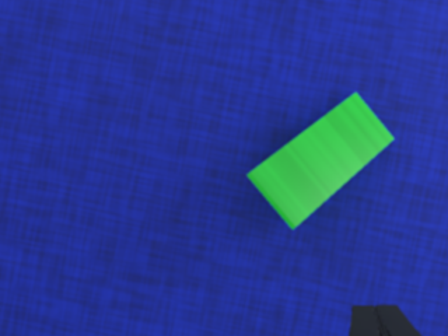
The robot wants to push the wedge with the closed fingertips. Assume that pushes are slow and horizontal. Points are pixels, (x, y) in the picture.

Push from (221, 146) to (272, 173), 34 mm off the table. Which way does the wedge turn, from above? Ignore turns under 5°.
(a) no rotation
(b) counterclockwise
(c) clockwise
b
